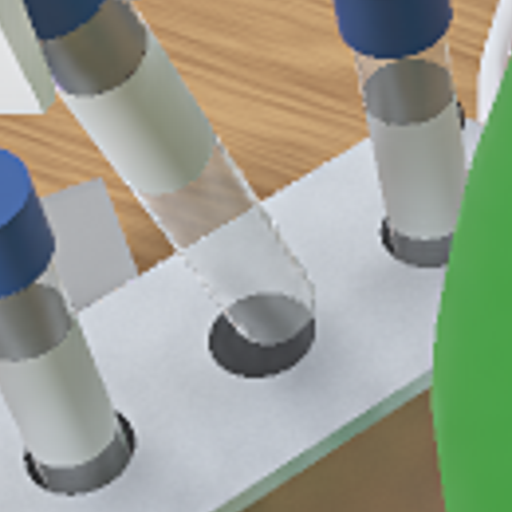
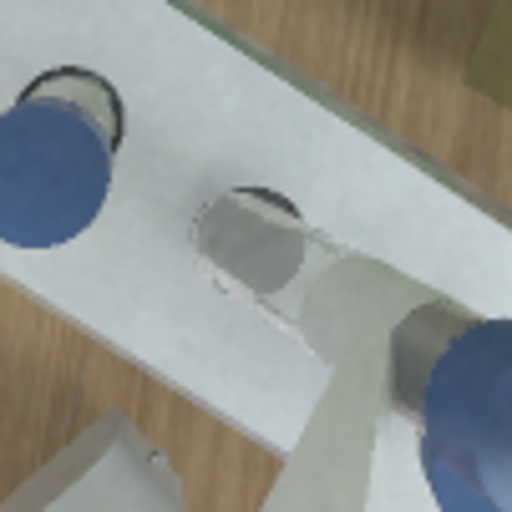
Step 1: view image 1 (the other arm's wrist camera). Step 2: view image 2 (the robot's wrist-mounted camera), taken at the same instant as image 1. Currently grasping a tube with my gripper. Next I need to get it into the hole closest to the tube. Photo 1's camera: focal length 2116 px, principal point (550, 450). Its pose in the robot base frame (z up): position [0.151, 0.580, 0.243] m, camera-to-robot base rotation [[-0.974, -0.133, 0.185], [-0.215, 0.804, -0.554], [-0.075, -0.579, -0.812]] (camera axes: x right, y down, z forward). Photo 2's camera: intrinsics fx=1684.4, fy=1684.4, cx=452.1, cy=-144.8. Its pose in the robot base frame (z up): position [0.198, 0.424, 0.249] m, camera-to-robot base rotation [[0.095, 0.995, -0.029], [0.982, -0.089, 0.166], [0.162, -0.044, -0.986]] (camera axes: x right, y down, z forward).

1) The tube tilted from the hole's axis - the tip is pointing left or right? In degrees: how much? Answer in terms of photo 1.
10° right
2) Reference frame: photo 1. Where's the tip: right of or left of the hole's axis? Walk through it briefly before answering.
Tip at (274, 307), hole at (262, 335)
Gap along the axis ≈ 2.9 mm
Pushed straight in, it lands at (278, 321)
Its miss has a component of 20.0 px right
Scale that way ≈ 8.04 px/mm
Offset = 20.0 / 8.04 = 2.5 mm
=> right
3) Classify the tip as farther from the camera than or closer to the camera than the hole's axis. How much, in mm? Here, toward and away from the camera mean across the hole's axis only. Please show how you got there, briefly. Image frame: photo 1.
Tip at (274, 307), hole at (262, 335)
Gap along the axis ≈ 2.9 mm
Pushed straight in, it lands at (278, 321)
Its miss has a component of 8.4 px farther from the camera
Scale that way ≈ 6.11 px/mm
Offset = 8.4 / 6.11 = 1.4 mm
=> 1.4 mm farther
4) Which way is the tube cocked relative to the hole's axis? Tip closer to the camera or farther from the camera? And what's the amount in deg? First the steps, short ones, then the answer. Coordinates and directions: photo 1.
Tip at (274, 307)
50 mm back along its center line: (133, 103)
If it were straight, that would be at (188, 5)
The difference has a component of 67.7 px closer to the camera
At about 6.59 px/mm, that's 67.7 / 6.59 = 10.3 mm
Its tail end leans asin(10.3 / 50) = 12° that way, so its tip points farther from the camera
=> 12° farther
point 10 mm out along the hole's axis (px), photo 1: (246, 283)
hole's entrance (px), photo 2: (251, 241)
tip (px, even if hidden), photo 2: (231, 236)
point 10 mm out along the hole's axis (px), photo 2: (255, 257)
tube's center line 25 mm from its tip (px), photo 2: (300, 279)
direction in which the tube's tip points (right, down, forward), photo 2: [-0.42, 0.02, 0.91]
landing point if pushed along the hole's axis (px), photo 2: (230, 232)
